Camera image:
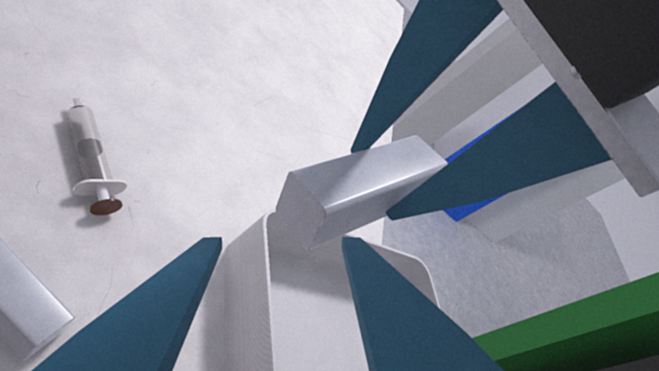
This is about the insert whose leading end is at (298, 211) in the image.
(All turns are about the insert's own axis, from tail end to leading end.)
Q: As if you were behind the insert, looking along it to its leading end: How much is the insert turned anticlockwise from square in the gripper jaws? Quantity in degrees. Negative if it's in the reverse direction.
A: -17
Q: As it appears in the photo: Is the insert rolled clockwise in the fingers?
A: no
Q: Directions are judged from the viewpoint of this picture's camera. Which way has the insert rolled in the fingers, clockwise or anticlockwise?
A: anticlockwise
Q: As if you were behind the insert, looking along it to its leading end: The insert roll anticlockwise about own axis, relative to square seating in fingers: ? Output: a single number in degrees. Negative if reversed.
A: -17
